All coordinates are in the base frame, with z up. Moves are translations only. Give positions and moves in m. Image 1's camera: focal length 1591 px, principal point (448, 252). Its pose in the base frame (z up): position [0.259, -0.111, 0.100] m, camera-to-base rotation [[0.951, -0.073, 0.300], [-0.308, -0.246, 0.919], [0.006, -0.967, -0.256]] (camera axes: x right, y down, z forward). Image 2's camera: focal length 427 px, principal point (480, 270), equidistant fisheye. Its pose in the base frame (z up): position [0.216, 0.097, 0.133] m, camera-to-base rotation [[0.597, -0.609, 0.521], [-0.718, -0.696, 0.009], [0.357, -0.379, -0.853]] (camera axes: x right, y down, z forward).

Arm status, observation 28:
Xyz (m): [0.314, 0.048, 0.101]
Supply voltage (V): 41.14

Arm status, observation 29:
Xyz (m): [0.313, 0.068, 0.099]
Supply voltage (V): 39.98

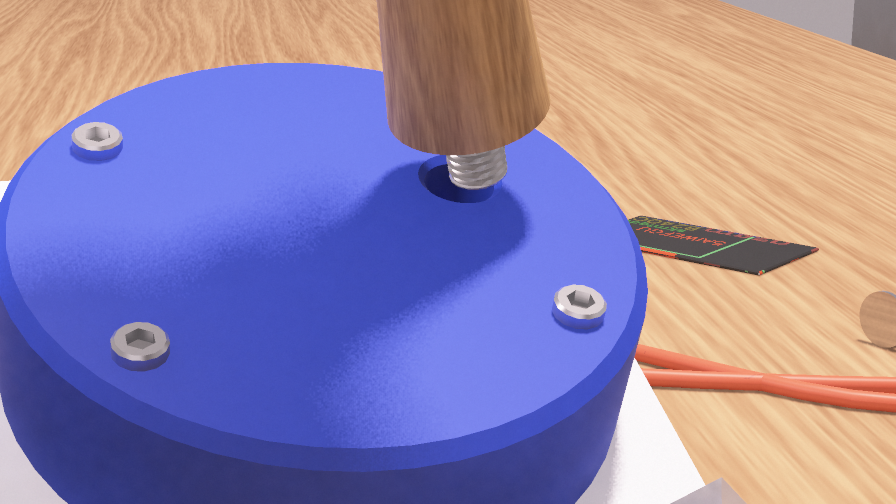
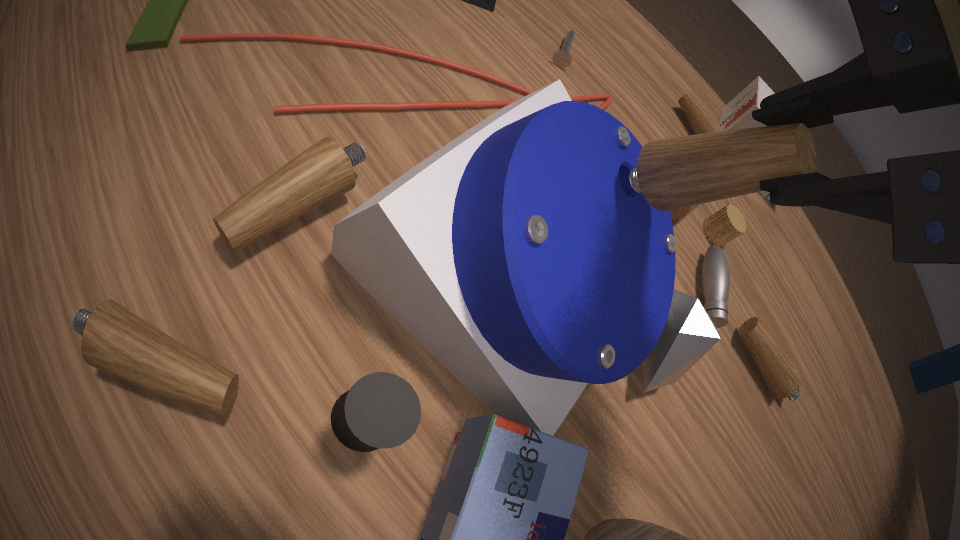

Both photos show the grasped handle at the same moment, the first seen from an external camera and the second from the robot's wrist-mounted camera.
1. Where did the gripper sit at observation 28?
[0.314, 0.048, 0.101]
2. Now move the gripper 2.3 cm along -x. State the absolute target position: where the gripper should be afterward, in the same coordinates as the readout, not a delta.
[0.290, 0.068, 0.099]
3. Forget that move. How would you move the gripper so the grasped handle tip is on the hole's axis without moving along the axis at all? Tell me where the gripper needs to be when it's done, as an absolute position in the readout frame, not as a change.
[0.311, 0.069, 0.100]
